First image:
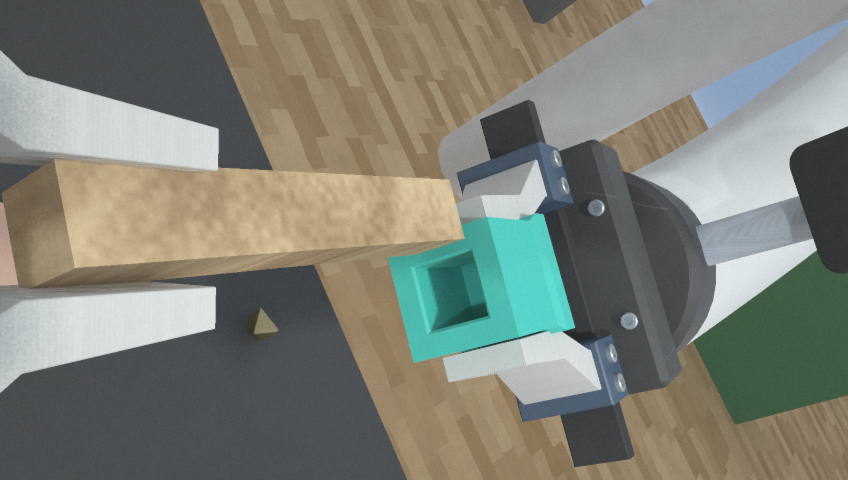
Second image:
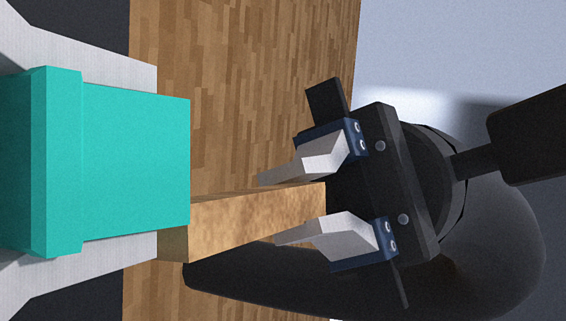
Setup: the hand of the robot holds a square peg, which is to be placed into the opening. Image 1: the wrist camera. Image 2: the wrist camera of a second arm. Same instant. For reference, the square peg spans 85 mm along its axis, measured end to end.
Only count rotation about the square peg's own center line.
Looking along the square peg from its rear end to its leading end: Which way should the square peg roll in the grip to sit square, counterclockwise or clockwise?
clockwise
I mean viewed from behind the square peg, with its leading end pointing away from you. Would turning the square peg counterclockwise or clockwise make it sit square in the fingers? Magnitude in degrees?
16.7° clockwise
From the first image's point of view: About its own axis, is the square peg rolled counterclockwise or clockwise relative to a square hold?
counterclockwise
